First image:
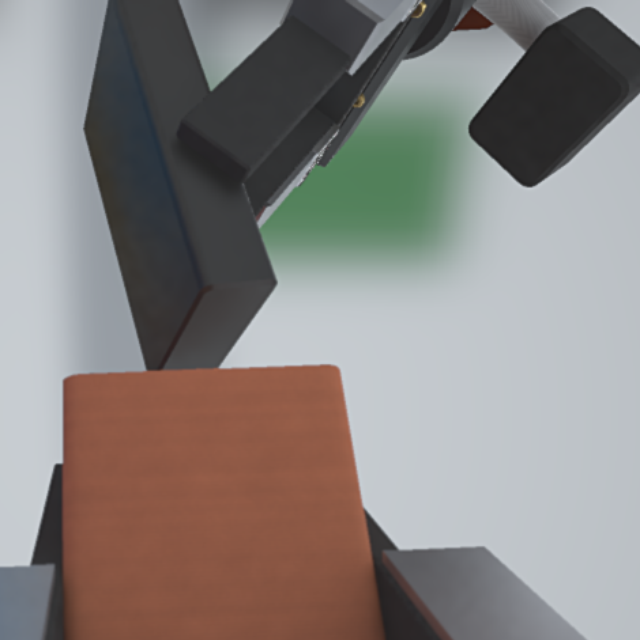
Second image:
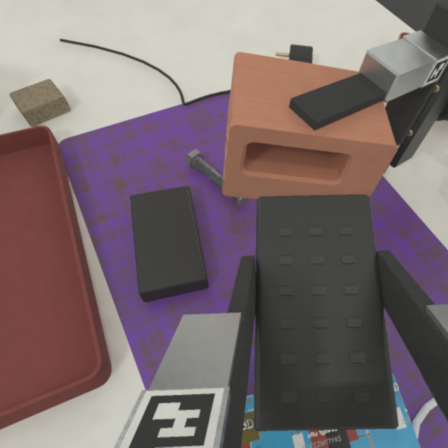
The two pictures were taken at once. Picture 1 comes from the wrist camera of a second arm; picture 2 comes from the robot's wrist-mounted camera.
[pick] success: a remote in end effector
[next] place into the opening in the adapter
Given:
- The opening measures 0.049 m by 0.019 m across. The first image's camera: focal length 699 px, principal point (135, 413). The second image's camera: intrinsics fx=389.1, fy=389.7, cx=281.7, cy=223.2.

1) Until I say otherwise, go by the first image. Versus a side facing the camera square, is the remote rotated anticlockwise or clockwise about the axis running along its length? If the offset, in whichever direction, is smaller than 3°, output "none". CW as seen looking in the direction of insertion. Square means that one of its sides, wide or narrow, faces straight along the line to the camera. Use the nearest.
anticlockwise
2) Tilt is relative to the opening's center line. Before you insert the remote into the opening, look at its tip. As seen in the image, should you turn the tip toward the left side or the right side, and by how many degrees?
The left side, 10 degrees
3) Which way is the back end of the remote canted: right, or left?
It's canted left.
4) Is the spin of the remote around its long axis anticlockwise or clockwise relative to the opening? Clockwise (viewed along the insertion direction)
anticlockwise
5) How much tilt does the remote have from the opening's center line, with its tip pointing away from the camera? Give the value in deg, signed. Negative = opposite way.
+2
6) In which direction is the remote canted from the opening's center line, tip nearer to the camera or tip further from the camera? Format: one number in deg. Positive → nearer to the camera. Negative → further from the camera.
-2
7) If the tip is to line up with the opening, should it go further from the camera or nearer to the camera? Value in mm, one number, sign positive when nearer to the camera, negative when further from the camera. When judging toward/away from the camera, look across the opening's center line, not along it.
-4.9
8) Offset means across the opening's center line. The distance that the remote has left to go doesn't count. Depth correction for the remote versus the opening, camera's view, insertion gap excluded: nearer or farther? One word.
farther
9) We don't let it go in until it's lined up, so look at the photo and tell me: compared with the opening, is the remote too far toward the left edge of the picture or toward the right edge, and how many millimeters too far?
Toward the right edge, 3.1 mm
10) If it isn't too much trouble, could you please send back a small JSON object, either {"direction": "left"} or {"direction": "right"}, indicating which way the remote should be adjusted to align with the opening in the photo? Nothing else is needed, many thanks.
{"direction": "left"}
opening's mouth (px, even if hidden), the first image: (204, 452)
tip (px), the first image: (208, 342)
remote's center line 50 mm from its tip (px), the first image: (157, 172)
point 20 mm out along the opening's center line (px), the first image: (197, 372)
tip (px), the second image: (312, 204)
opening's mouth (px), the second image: (295, 165)
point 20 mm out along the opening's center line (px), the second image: (298, 197)
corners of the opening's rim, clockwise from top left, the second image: (247, 144), (351, 156), (338, 183), (242, 173)
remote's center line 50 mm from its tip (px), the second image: (318, 319)
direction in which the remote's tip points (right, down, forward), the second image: [-0.02, -0.90, 0.43]
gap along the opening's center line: 25.4 mm
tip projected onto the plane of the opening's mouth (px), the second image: (307, 162)
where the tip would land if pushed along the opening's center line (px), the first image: (217, 444)
